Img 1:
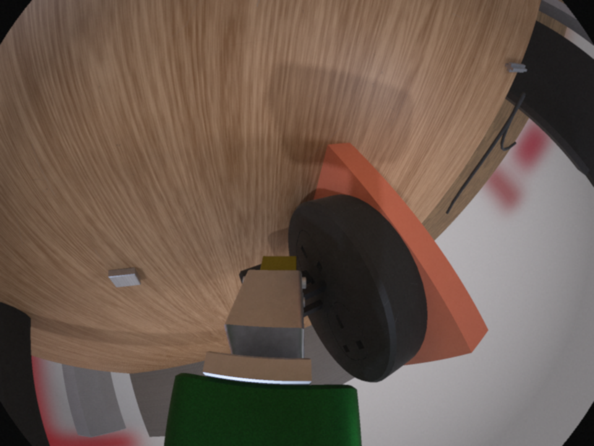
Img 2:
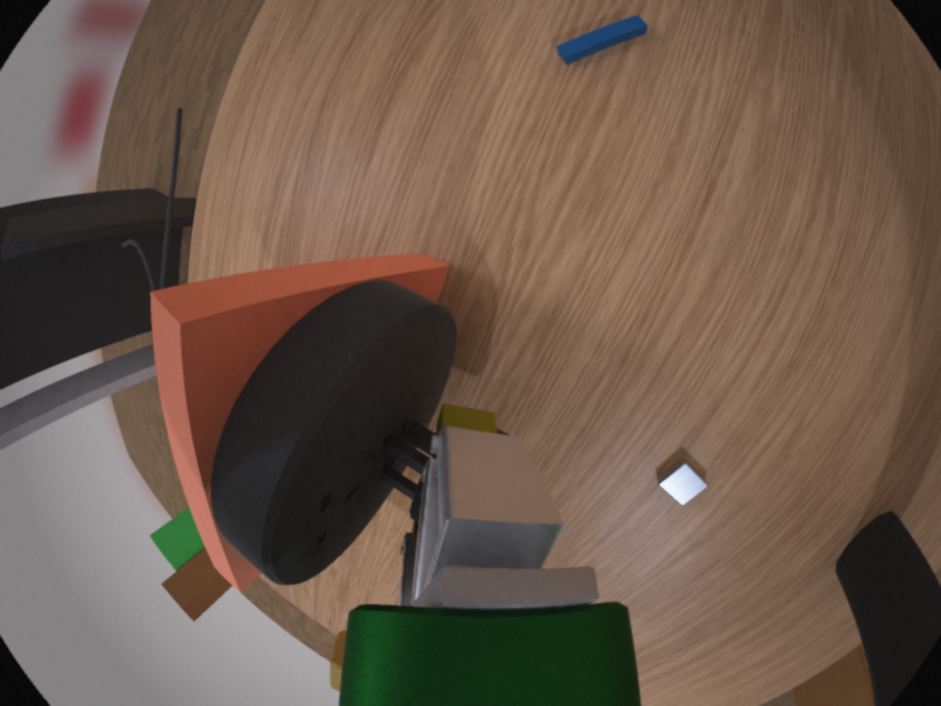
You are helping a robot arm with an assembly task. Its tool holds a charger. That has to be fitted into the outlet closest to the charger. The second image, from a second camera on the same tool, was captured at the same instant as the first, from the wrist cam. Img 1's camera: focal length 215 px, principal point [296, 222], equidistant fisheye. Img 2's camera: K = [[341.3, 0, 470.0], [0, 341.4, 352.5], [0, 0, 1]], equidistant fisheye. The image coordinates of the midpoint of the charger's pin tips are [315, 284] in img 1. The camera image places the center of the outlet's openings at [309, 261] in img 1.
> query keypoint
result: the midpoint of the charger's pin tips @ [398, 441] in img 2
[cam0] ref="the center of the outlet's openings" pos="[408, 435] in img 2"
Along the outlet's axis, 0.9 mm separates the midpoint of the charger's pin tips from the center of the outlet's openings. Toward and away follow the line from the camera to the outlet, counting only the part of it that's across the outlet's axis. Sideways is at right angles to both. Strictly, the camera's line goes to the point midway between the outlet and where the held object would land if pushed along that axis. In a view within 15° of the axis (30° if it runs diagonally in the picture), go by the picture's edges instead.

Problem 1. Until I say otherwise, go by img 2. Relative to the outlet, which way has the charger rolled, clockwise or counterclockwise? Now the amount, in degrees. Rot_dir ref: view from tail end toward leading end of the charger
counterclockwise, 15°
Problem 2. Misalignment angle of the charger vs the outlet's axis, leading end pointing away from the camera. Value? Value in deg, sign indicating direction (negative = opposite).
2
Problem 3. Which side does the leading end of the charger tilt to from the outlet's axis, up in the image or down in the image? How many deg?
up, 2°
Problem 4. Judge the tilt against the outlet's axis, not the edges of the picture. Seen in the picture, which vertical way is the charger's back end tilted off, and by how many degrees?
Down, 2°
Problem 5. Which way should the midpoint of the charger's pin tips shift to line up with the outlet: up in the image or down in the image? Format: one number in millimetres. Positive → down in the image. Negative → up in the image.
-4
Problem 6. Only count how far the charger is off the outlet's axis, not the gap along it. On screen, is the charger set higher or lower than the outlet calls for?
lower
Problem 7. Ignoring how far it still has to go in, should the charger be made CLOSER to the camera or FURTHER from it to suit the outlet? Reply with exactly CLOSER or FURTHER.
FURTHER
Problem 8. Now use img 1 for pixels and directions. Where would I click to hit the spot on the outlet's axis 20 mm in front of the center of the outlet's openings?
[279, 271]
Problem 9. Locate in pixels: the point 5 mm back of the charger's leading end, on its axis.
[308, 287]
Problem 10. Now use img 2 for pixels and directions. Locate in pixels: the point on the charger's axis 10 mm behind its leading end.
[419, 454]
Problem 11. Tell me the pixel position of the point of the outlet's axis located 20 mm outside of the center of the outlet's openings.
[448, 457]
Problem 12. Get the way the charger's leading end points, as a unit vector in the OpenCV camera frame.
[-0.86, -0.46, 0.22]
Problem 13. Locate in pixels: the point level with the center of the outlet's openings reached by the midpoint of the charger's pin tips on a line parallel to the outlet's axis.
[396, 440]
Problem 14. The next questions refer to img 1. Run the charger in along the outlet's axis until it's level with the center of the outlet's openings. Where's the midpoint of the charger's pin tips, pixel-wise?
[316, 283]
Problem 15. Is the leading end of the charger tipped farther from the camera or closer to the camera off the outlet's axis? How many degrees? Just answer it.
farther, 1°
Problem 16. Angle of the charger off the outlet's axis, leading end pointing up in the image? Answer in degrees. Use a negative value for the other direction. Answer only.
3
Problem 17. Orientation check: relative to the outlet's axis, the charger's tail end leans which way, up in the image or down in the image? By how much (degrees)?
down, 3°
